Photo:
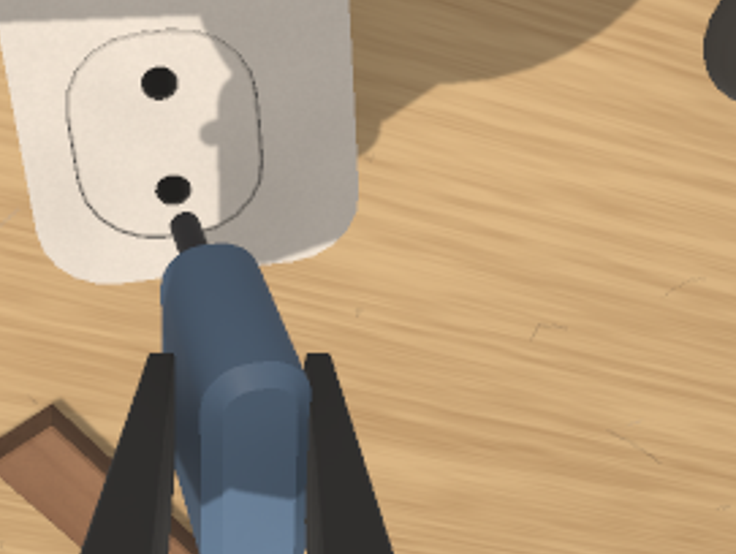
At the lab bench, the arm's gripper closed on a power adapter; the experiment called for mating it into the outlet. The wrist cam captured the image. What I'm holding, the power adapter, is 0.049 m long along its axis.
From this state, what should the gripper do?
Tilt the power adapter's tail end 7° to the left, pivoting on its tip. Turn it 5° anticlockwise, as seen from its tail end. Shift the power adapter 12.0 mm toward the viewer. Then guide it straight in.
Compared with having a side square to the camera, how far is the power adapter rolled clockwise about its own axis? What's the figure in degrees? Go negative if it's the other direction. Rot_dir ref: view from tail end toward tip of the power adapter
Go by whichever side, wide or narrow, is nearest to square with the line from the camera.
15
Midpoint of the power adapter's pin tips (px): (185,278)
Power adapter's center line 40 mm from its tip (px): (243,445)
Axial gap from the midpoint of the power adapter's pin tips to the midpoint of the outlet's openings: 21.7 mm
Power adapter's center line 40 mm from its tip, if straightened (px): (206,455)
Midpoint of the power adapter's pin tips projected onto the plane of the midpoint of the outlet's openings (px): (175,203)
